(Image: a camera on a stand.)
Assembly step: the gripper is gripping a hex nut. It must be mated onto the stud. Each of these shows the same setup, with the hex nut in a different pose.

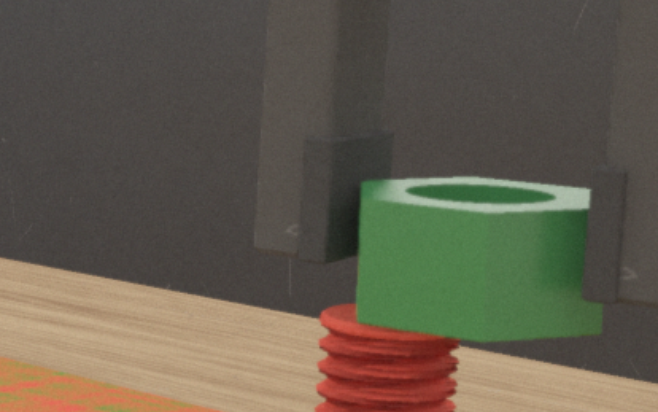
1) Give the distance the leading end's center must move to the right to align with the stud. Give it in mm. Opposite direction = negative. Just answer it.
-14
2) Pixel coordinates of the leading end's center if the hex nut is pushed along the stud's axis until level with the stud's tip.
[473, 320]

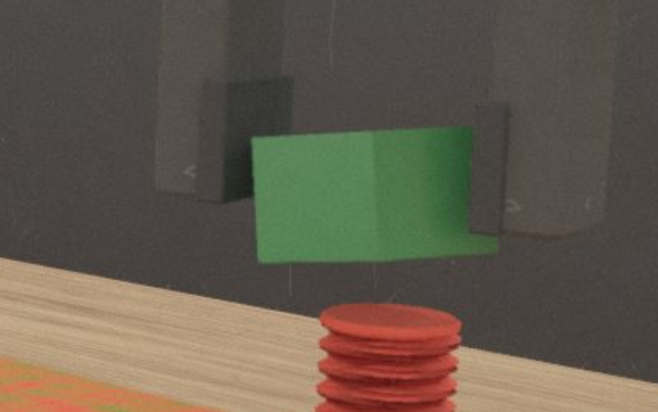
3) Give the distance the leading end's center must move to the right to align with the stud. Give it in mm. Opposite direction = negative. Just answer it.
3
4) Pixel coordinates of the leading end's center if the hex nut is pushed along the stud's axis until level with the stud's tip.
[373, 311]

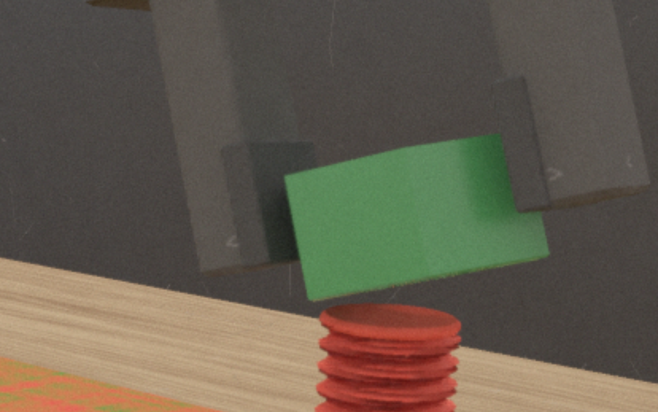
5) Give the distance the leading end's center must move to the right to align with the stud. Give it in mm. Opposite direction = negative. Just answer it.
-5
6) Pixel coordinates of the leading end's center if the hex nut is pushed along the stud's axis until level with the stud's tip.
[424, 319]

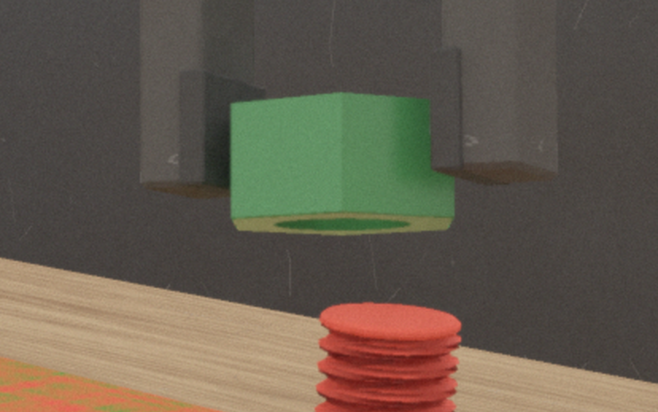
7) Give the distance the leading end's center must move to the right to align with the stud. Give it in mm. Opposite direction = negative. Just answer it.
9
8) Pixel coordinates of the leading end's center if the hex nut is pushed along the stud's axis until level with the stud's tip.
[338, 284]

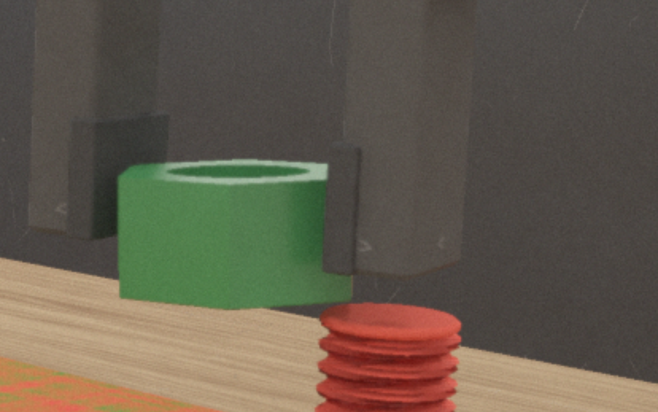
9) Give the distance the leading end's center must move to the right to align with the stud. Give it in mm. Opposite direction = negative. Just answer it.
26
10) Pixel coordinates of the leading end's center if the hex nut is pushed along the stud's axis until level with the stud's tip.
[238, 298]

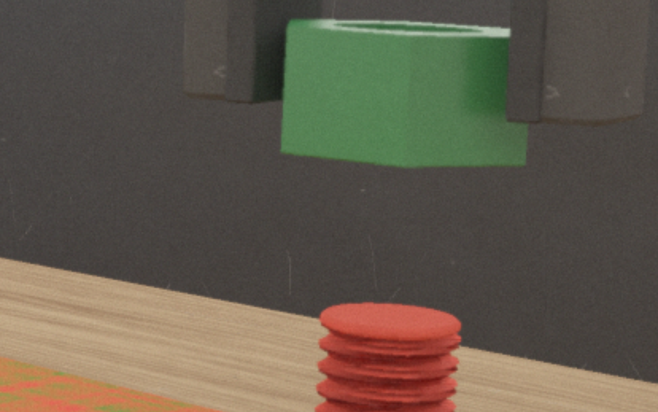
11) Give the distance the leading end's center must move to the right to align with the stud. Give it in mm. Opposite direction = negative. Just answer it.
0
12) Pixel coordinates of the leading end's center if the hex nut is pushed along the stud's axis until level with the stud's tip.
[390, 315]

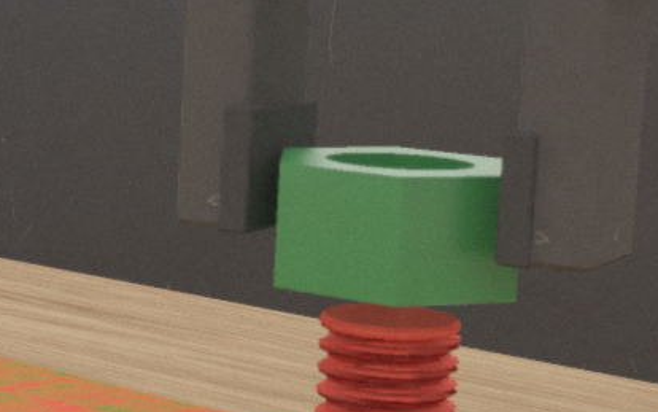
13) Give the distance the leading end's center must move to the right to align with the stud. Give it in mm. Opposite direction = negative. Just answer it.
0
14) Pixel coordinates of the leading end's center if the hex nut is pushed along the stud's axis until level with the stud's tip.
[390, 315]

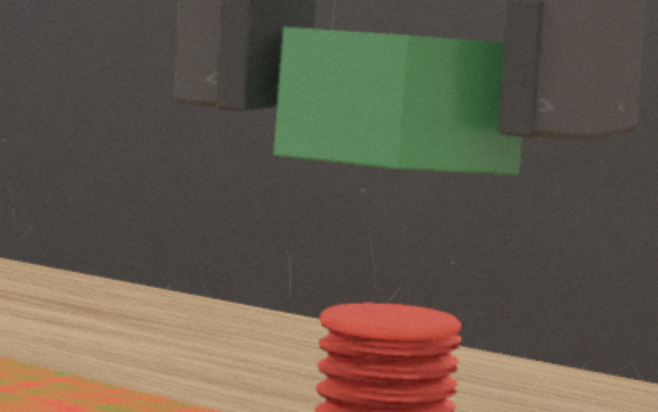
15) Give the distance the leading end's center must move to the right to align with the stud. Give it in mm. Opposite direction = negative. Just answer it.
1
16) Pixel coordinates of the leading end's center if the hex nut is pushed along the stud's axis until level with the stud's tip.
[384, 317]
